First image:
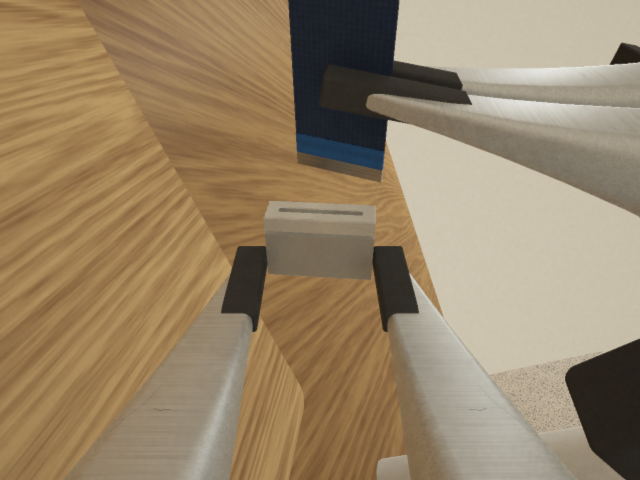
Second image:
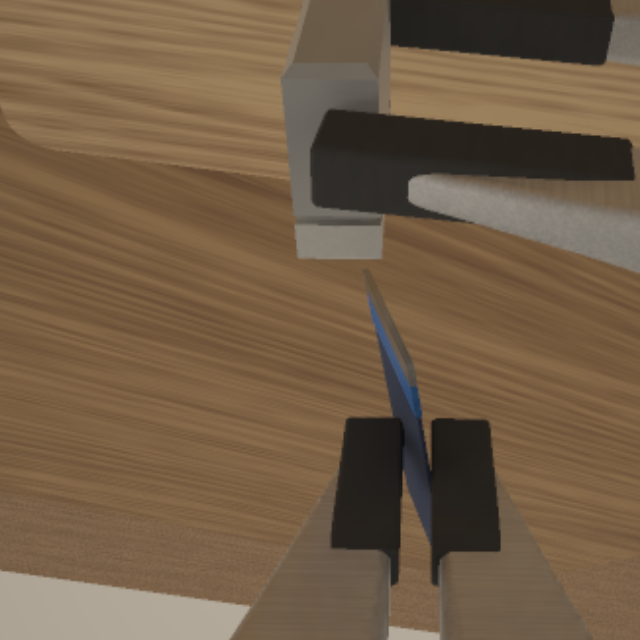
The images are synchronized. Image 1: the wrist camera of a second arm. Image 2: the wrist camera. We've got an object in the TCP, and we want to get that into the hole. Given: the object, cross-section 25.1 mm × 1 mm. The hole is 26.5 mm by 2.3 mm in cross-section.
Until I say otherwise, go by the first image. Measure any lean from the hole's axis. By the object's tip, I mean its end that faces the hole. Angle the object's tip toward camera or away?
toward
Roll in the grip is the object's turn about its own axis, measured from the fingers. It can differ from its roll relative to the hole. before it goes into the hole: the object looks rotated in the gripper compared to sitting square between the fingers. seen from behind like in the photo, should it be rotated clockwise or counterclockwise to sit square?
counterclockwise
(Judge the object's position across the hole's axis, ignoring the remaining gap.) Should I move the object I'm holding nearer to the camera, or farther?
I should move it farther.
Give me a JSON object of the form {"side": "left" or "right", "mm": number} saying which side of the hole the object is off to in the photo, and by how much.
{"side": "right", "mm": 5.3}
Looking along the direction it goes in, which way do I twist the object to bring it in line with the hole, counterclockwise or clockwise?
Twist it 17° counterclockwise.
